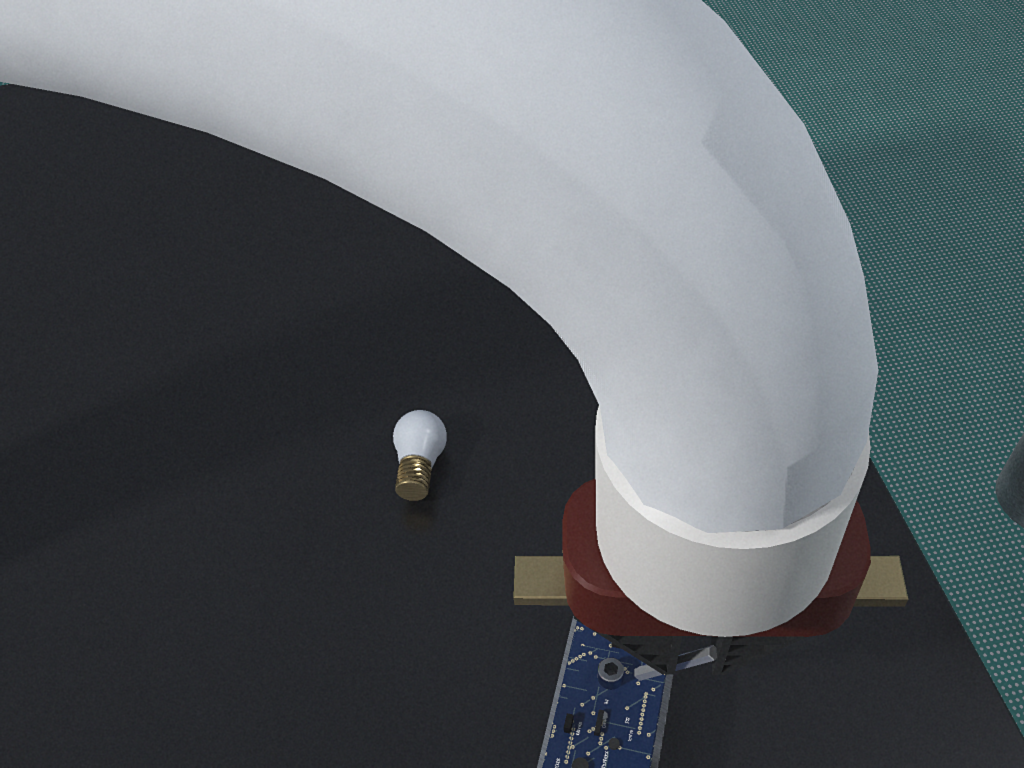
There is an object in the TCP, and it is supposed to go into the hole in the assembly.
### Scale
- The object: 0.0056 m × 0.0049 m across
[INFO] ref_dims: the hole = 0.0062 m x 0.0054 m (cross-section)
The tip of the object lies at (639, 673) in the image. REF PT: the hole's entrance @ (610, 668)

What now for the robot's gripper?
Tilt the object's top 30° left and 13° farther from the camera, pivoting on its leading end. Roll it 12° clockwise, as seen from its top. Shift the object 11.3 mm left and 5.0 mm farther from the camera. Then guide it straight in.

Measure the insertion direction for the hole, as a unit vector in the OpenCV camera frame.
[0.05, 0.66, 0.75]

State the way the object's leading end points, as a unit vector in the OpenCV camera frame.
[-0.43, 0.37, 0.82]

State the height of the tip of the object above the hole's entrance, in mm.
8.3 mm

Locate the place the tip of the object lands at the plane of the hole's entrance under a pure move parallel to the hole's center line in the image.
(638, 683)

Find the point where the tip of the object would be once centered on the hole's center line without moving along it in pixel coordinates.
(611, 659)
